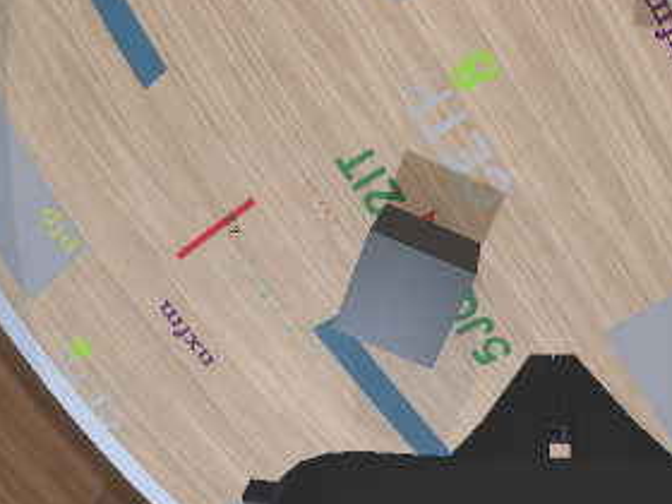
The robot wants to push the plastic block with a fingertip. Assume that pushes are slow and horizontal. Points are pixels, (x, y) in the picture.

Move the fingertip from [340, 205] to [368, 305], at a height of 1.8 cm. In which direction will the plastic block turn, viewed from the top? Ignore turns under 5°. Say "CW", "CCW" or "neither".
CCW

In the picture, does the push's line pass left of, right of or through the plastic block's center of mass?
Left of it

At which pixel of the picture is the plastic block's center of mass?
[408, 285]

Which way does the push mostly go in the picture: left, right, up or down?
down
